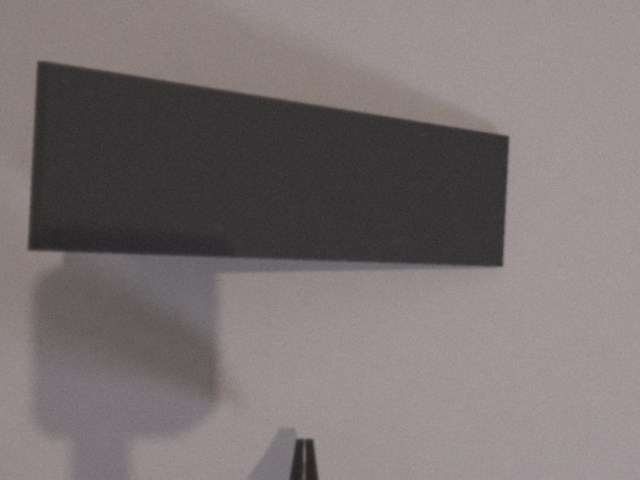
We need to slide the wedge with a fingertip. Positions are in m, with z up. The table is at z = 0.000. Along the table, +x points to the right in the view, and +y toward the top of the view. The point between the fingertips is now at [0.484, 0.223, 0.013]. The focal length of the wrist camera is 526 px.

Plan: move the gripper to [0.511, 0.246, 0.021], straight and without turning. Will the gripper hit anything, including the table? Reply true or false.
false
